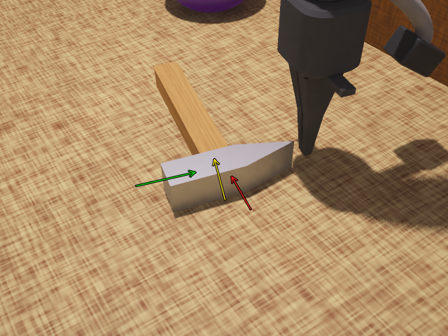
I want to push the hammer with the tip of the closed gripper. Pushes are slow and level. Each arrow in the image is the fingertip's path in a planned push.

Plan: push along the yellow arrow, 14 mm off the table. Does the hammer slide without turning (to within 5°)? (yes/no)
yes
